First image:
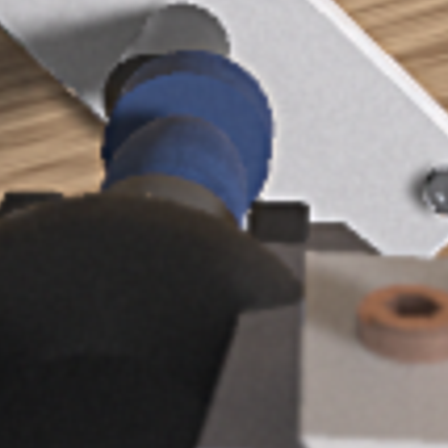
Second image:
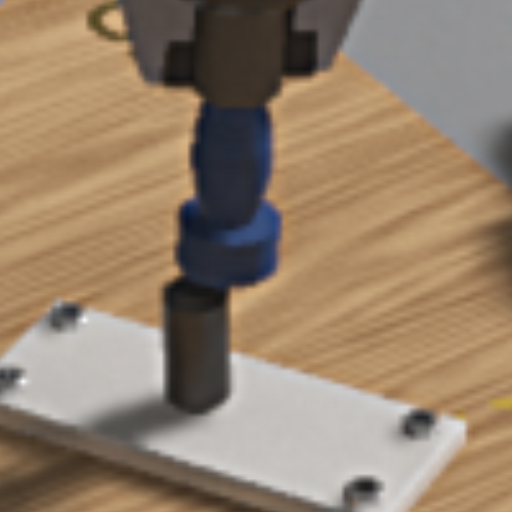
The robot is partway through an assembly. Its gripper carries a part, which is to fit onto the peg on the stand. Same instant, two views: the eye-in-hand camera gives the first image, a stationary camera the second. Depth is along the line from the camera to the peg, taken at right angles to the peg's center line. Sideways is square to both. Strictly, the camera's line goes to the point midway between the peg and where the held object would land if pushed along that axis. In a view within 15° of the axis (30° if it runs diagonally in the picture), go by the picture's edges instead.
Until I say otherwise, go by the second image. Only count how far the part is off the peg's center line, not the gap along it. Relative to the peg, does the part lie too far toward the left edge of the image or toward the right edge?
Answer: It lies too far toward the right edge.

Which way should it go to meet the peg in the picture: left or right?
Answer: Left

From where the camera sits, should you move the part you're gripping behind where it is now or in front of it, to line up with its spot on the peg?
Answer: In front

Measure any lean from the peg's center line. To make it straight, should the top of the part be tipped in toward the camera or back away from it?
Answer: It should be tipped 3 degrees in toward the camera.

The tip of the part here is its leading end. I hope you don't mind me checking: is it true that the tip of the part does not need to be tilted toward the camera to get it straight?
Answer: Yes

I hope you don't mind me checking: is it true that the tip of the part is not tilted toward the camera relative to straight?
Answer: No

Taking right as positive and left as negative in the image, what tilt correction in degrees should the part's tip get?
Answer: 4°

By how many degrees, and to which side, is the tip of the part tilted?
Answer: 4° to the left

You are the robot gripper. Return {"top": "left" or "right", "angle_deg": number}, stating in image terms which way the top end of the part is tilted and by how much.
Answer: {"top": "right", "angle_deg": 4}
